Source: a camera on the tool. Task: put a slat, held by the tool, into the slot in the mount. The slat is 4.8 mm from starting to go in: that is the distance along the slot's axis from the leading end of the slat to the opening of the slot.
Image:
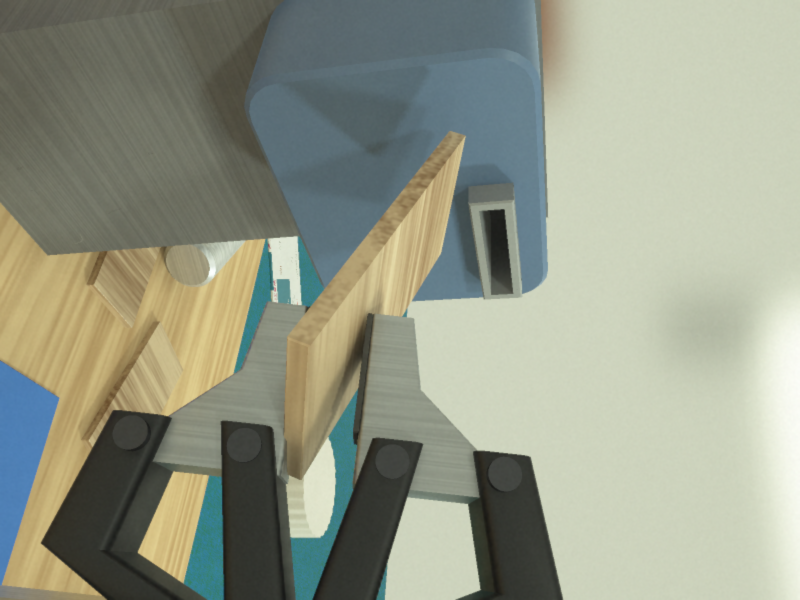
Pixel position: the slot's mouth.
(497, 255)
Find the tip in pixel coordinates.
(445, 195)
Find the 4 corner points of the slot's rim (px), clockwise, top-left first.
(478, 210), (504, 208), (513, 293), (491, 295)
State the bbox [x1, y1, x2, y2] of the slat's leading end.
[427, 130, 466, 252]
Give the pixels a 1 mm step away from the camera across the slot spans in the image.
2.9
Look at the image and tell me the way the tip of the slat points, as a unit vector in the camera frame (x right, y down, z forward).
[0.36, -0.57, 0.74]
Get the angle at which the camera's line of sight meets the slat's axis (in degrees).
33°
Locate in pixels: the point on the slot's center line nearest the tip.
(497, 271)
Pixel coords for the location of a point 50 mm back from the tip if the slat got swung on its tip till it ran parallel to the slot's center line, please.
(434, 423)
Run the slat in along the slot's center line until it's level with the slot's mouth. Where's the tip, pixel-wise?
(446, 178)
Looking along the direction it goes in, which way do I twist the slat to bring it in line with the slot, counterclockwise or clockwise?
Twist it 15° counterclockwise.
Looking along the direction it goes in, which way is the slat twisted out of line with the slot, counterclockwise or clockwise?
It's twisted 15° clockwise out of line.
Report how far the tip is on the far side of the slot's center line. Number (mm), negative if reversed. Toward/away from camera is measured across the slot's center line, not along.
-24
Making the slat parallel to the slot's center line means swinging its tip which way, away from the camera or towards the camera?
Towards
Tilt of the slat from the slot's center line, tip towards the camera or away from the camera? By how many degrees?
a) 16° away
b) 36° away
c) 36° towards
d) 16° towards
a
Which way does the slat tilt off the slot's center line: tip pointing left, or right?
Right
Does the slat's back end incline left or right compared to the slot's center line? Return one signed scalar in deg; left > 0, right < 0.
16
